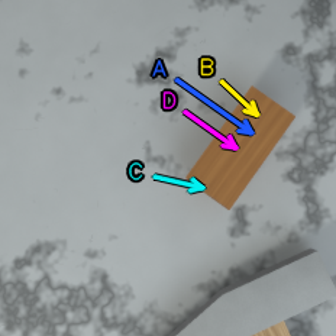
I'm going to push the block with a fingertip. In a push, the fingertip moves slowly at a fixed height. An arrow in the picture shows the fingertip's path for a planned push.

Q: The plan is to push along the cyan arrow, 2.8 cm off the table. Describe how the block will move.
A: It slides, and turns counterclockwise by about 10° (seen from above).
